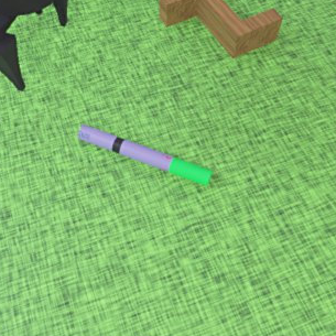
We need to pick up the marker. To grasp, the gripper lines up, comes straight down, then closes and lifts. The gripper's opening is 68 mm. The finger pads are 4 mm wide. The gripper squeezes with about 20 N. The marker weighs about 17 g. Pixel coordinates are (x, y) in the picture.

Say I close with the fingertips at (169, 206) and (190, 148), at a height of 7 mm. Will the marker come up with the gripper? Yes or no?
Yes
